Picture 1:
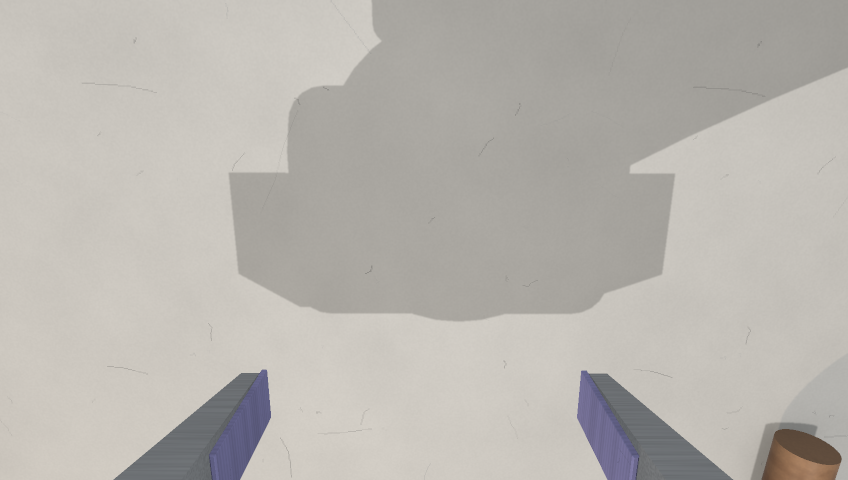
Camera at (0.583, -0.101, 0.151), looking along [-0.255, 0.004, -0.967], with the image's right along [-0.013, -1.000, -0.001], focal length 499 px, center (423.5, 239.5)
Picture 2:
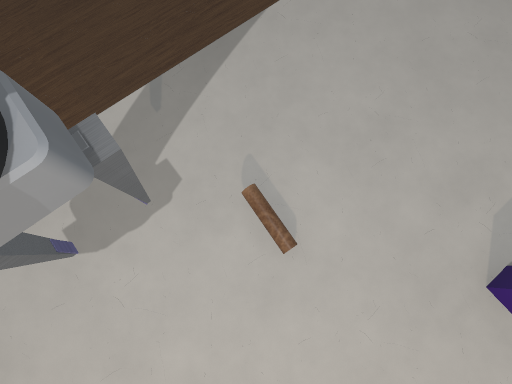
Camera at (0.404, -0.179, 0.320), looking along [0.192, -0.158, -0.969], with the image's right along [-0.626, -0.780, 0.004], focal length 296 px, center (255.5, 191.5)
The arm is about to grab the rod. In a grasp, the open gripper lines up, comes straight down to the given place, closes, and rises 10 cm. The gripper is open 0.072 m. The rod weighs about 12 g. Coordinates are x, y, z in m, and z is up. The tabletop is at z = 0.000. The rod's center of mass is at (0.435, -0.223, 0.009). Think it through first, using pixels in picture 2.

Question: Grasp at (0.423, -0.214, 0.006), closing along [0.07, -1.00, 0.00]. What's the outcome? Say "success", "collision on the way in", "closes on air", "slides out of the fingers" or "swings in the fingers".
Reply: Open fingertips: (244, 255) and (293, 209)
Their height above the table: 0.006 m
Way in: clear.
The fingers overlap it by 0.012 m from their tips.
Width at the pads: 0.020 m
Once gripped, the pads press on it head-on.
Weight: about 12 g
Center of mass: (268, 218), 0.011 m horizontally from the middle of where it's gripped
The pads can hold that.
Answer: success
